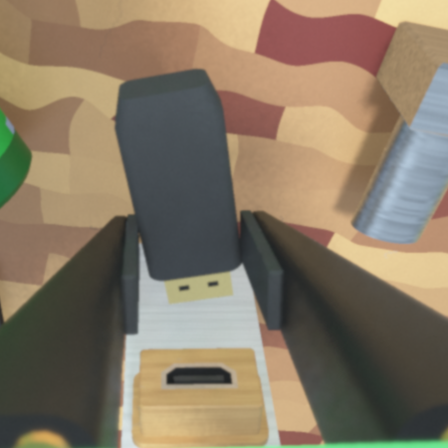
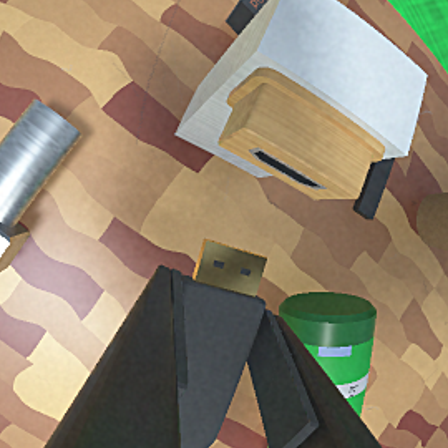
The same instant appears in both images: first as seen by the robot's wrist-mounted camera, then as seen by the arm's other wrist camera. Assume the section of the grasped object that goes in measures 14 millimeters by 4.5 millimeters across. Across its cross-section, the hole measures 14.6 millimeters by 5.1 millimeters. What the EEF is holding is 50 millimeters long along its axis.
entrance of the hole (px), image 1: (198, 375)
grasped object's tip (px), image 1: (200, 293)
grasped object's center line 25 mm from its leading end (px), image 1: (183, 200)
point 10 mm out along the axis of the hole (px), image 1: (199, 344)
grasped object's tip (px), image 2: (235, 247)
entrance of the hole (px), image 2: (285, 169)
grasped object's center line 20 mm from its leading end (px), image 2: (207, 335)
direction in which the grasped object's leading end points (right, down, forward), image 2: [0.28, -0.96, -0.07]
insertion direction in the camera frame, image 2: [0.42, -0.91, -0.04]
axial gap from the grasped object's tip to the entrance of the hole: 18.1 mm
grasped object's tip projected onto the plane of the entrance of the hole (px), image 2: (268, 171)
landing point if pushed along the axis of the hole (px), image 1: (199, 351)
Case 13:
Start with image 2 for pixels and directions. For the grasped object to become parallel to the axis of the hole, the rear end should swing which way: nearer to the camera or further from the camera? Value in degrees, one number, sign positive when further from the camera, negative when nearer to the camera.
-3
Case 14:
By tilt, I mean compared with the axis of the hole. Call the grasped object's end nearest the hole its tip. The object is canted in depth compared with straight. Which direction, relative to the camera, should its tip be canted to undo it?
Away from the camera
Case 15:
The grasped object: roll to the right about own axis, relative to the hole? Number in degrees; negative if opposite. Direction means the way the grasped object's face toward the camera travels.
-1
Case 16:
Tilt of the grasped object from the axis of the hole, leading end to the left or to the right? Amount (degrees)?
left, 8°
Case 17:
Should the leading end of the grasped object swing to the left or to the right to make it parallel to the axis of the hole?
right
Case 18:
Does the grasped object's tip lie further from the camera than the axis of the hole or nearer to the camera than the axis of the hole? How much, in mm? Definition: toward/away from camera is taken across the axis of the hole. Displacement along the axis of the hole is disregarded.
further, 6.7 mm
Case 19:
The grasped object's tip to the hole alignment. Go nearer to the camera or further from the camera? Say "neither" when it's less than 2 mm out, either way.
nearer
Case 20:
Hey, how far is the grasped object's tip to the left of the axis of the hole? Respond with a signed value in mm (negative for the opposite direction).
3.2
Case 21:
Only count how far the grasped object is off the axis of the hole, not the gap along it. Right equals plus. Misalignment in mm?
-3.2 mm
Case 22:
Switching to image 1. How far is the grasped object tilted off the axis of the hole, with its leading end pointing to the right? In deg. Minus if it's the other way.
8
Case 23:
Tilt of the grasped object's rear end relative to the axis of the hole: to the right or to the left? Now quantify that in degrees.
left, 8°
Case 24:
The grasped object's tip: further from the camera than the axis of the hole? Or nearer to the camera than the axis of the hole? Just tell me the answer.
further
